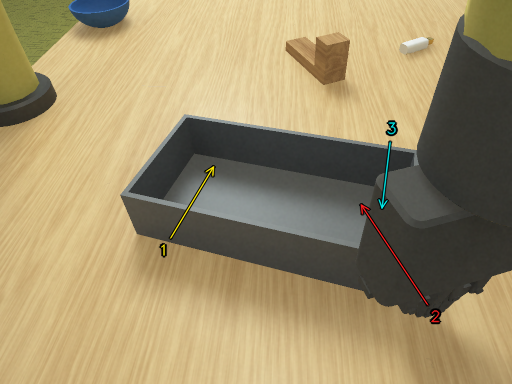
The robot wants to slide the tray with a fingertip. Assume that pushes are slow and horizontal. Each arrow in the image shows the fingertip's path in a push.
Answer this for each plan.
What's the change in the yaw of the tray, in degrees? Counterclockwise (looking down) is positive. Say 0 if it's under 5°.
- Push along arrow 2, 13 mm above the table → 23
